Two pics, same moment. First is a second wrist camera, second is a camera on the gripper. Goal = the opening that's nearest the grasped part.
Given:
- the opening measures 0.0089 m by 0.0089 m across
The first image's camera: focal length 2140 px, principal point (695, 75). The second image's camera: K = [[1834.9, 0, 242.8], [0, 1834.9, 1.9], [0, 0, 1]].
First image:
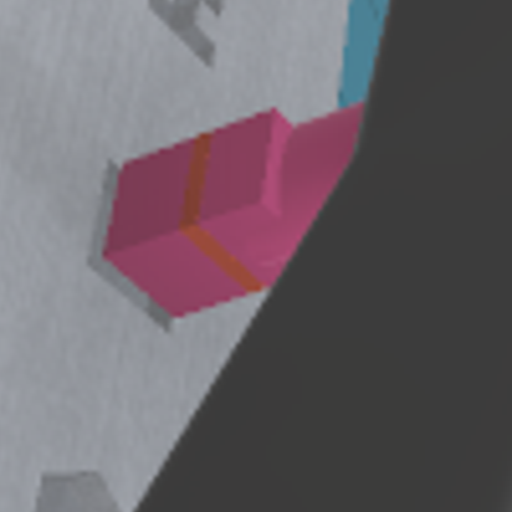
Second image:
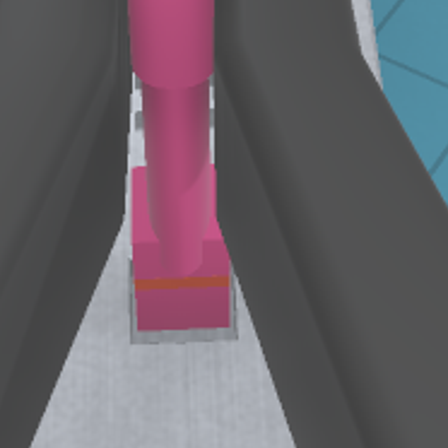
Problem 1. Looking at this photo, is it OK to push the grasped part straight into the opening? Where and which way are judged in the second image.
Yes. It's lined up and straight, so guide it straight in.
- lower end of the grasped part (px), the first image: (145, 241)
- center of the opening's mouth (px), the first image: (141, 245)
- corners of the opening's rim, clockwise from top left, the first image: (110, 157), (189, 229), (172, 334), (88, 263)
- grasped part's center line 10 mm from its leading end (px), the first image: (270, 198)
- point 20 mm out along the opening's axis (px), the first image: (395, 156)
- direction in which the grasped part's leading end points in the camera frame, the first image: [-0.90, 0.31, 0.31]
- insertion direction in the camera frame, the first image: [-0.90, 0.31, 0.31]
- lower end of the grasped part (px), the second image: (182, 293)
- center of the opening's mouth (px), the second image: (182, 297)
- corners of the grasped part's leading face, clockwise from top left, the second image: (136, 258), (225, 254), (230, 329), (137, 333)
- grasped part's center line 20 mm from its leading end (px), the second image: (177, 142)
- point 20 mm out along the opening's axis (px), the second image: (176, 147)
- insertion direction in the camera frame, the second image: [0.00, 0.70, 0.71]
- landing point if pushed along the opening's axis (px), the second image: (182, 295)
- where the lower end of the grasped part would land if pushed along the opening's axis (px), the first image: (141, 243)
